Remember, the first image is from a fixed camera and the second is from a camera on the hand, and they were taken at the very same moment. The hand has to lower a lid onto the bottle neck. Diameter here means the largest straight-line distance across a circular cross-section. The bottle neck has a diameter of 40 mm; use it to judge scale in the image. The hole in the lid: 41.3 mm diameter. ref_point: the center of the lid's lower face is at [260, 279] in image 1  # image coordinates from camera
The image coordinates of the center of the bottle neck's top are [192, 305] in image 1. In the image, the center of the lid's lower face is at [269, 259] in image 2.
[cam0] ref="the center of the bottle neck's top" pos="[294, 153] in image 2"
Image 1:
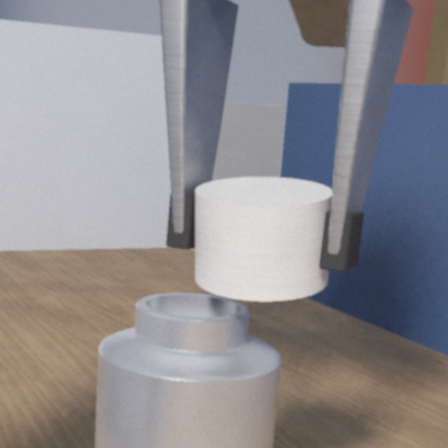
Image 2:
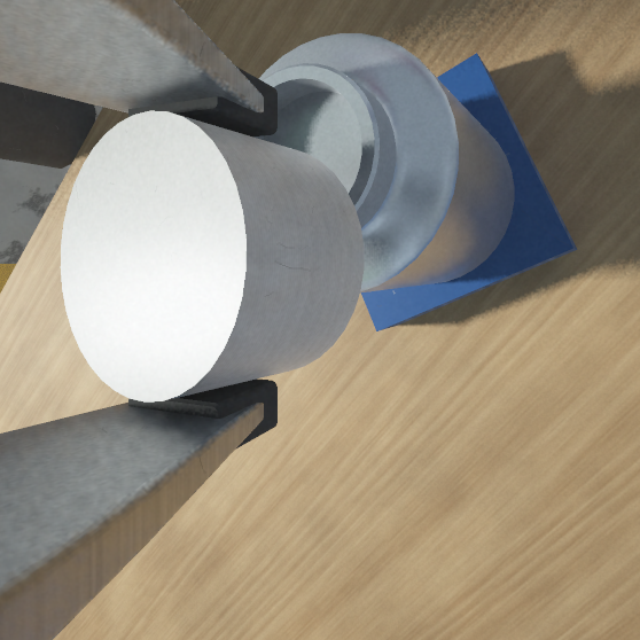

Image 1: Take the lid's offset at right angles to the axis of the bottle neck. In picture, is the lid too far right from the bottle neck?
Yes
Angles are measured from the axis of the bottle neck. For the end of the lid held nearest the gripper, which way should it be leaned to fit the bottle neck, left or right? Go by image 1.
right
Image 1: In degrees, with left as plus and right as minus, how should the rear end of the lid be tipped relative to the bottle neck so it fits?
-3°
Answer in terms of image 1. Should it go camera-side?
No.
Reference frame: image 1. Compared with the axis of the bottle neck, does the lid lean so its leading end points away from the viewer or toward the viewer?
away
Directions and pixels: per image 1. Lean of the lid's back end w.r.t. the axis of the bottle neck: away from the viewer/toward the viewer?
toward
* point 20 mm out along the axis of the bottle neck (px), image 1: [196, 249]
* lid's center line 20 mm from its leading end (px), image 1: [262, 221]
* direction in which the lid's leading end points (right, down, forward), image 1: [0.01, 0.93, 0.36]
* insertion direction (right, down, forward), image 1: [-0.06, 0.96, 0.26]
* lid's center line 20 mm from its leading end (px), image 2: [191, 257]
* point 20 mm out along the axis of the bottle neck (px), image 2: [239, 134]
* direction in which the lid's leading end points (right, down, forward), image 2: [0.56, 0.02, 0.83]
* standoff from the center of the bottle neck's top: 12.4 mm
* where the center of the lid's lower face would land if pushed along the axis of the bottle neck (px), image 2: [300, 259]
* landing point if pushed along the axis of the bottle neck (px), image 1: [257, 314]
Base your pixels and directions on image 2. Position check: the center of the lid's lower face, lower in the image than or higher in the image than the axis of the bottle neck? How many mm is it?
22.8 mm lower
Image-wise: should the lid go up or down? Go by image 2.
Up
